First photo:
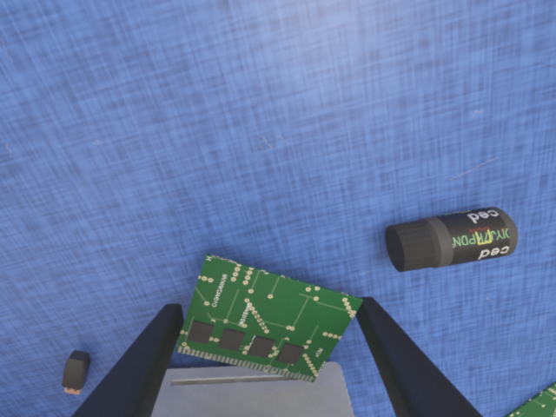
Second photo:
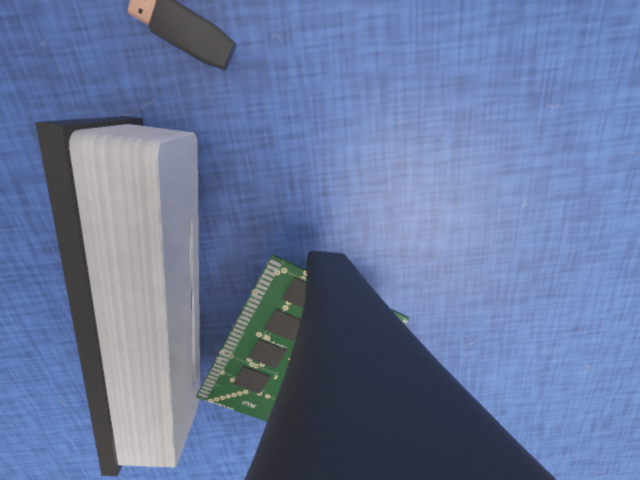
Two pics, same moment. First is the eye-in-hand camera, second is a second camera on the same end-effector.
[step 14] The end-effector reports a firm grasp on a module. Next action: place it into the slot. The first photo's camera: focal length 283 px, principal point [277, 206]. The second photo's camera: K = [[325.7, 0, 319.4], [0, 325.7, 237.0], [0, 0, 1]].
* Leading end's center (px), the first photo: [246, 366]
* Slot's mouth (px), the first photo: [240, 379]
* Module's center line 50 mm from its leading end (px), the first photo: [285, 285]
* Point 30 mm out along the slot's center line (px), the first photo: [236, 334]
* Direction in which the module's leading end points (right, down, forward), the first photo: [-0.35, 0.87, 0.35]
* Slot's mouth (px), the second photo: [192, 311]
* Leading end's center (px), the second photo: [230, 331]
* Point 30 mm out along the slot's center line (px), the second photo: [276, 318]
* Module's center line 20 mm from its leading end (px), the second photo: [281, 351]
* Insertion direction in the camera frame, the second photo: [-0.99, -0.10, -0.09]
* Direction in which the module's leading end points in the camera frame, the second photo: [-0.88, -0.43, -0.21]
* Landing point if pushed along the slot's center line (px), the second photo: [189, 328]
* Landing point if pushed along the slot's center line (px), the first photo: [248, 387]
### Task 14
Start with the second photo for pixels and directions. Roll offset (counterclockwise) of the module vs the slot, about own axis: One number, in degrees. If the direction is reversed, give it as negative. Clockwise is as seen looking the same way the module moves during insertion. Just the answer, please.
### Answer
0
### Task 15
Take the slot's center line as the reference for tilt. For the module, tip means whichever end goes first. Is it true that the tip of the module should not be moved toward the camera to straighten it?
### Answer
Yes
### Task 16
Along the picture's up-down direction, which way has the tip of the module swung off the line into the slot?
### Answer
Upward
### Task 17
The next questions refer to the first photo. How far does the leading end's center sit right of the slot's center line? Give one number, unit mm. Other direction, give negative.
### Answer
4
